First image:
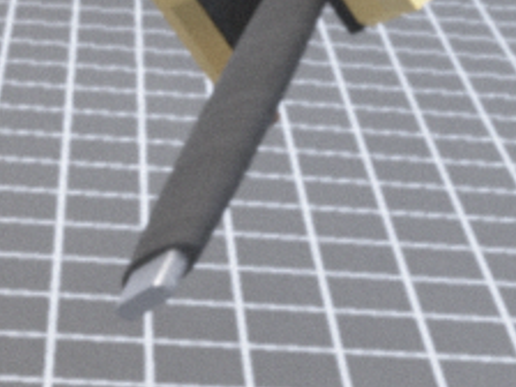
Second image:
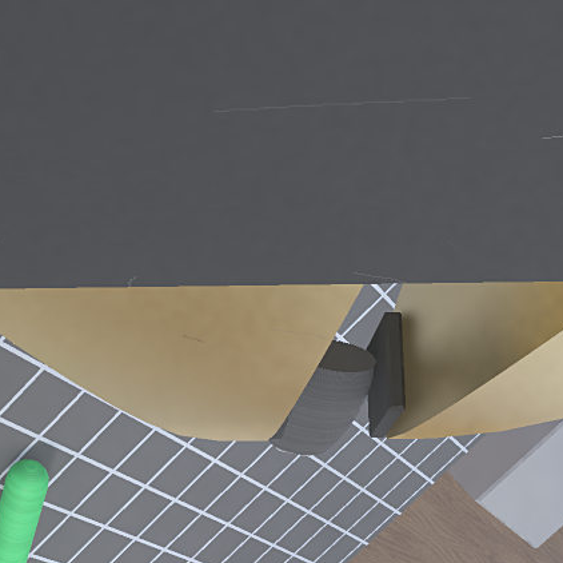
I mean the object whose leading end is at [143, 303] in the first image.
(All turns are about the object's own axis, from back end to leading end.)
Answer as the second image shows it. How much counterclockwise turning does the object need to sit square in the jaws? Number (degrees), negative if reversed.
+11
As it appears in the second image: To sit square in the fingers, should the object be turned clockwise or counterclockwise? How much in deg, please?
Counterclockwise, 11°
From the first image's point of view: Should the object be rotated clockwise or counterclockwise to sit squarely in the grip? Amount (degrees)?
Clockwise, 11°
